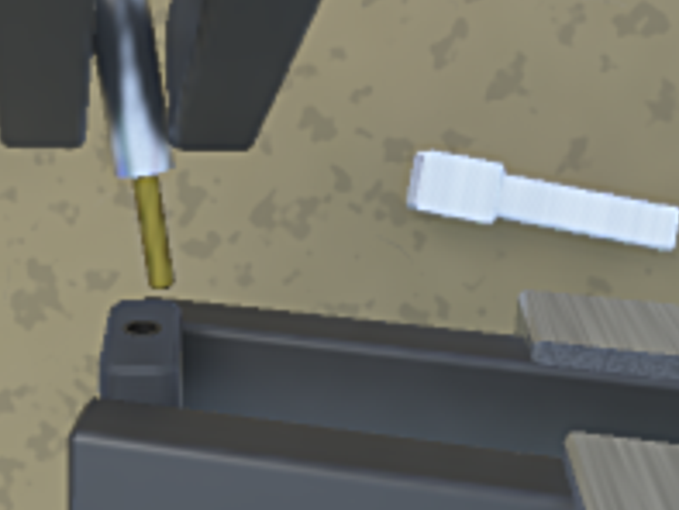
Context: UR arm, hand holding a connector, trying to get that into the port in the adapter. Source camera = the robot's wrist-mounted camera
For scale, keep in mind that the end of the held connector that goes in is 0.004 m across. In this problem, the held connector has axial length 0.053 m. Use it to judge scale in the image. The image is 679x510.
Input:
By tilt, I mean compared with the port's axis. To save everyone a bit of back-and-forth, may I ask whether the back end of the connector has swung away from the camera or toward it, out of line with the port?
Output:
Away
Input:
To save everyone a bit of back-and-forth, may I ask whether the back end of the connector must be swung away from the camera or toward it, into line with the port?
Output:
Toward
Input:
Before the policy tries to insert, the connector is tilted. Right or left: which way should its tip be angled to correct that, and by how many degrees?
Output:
Left, 7 degrees
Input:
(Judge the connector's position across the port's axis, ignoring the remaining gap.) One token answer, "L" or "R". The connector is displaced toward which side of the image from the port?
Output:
R
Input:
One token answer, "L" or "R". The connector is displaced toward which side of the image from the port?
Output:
R
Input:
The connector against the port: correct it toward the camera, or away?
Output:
away
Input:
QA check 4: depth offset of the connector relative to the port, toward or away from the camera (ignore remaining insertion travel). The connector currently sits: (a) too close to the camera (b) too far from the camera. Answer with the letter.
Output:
a
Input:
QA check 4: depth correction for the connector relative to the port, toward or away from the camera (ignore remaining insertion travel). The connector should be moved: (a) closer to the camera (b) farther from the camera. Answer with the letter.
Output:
b
